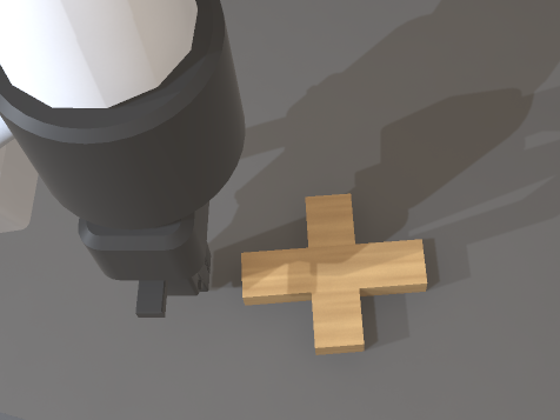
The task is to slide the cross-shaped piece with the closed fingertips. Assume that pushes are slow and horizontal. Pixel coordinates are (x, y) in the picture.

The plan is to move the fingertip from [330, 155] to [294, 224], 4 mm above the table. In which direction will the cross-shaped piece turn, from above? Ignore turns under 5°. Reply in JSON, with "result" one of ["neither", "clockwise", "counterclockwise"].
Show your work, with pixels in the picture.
In the picture, it goes mostly down.
The center of mass is at [333, 272].
The push's line passes left of the center of mass.
Pushing down, left of the center of mass, turns it counterclockwise.
Answer: {"result": "counterclockwise"}
